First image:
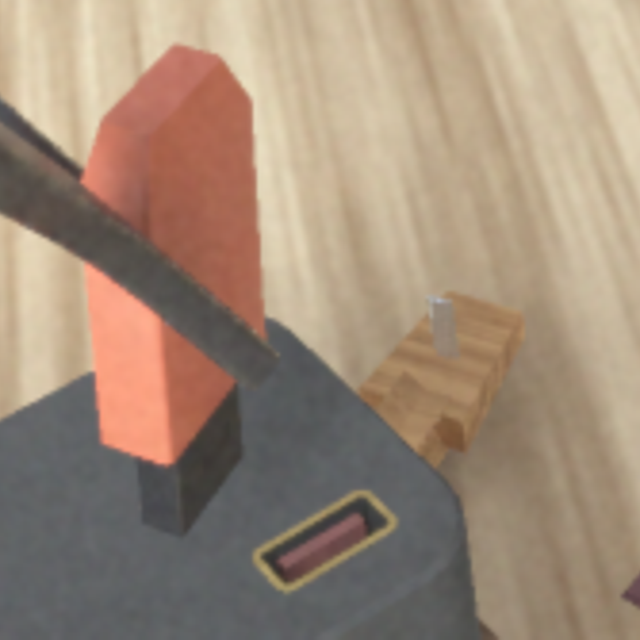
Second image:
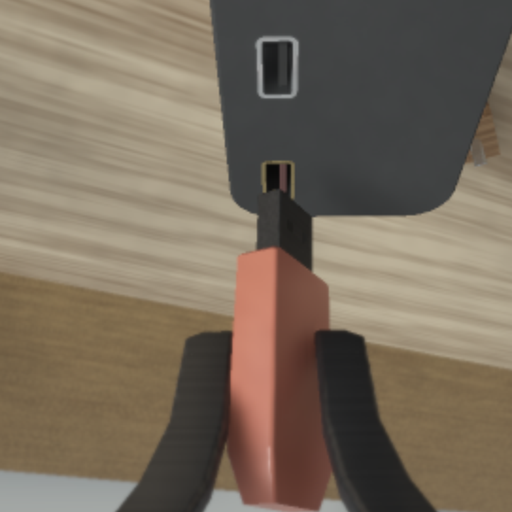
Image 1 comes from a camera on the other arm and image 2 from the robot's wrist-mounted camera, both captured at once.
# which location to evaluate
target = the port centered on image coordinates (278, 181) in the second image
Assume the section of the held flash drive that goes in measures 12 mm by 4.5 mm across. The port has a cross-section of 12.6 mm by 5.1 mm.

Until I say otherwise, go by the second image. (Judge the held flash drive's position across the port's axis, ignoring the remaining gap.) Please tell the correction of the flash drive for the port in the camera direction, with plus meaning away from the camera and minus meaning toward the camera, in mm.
+12.2 mm

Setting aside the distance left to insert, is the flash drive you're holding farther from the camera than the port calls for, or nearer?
Nearer

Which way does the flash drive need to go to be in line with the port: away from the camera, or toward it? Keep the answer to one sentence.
It needs to go away from the camera.

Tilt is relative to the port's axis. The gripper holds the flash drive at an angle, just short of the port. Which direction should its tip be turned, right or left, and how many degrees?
Left, 1.5 degrees

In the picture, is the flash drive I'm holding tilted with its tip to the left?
No

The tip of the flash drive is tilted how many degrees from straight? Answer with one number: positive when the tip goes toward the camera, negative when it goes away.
+4.9°

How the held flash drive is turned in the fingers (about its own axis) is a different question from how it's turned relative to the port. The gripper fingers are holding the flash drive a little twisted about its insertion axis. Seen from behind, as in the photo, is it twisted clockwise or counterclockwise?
Counterclockwise

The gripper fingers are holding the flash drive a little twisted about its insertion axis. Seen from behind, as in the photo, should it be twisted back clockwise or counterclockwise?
Clockwise

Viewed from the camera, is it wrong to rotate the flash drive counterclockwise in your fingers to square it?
Yes

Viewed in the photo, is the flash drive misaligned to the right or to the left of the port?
Right

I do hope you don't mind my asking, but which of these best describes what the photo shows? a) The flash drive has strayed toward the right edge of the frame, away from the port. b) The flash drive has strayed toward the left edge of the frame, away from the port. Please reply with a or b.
a

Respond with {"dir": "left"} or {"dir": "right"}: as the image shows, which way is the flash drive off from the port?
{"dir": "right"}

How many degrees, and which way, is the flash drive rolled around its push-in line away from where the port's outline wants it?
29.4° counterclockwise.

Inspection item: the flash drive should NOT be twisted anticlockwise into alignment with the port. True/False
True

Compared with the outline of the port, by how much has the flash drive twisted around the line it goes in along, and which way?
Anticlockwise, 29.4°.
